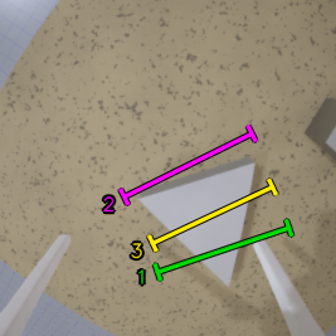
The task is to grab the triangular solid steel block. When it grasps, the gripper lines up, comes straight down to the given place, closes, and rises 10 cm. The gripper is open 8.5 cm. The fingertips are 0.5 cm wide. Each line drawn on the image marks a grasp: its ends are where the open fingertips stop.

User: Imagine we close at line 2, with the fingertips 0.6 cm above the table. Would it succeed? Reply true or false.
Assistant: false
